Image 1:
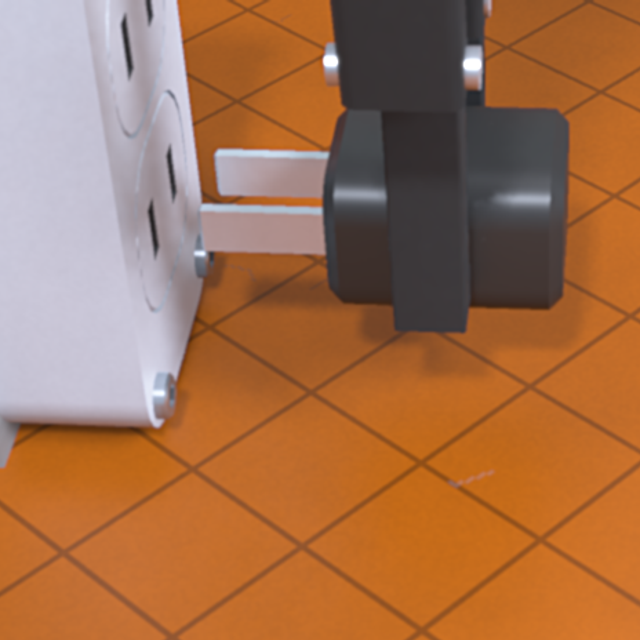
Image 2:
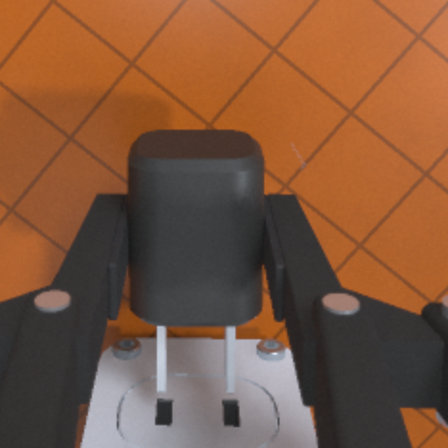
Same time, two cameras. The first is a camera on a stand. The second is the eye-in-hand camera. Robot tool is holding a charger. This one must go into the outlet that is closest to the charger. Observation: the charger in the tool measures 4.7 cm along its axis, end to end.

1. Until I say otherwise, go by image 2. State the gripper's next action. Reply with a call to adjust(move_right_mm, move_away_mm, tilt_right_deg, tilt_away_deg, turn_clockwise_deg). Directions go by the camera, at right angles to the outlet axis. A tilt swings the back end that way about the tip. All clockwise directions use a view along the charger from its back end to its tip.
adjust(0.3, 0.3, 0, 0, 0)

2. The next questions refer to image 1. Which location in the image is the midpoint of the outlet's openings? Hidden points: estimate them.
(162, 201)

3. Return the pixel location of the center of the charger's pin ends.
(208, 199)

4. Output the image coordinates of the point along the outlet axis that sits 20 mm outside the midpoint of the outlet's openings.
(313, 205)

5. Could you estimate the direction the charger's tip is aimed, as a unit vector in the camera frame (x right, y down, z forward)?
[-1.00, -0.03, 0.07]

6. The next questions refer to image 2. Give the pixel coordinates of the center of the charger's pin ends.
(195, 383)

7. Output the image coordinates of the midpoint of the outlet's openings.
(197, 412)

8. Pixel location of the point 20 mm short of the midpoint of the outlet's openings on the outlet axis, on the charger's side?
(197, 314)

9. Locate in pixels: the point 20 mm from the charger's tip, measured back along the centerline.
(195, 284)

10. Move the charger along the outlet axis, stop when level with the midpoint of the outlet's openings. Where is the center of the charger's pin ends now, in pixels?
(195, 413)

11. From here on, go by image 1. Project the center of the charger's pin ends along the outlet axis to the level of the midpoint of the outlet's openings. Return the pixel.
(163, 198)
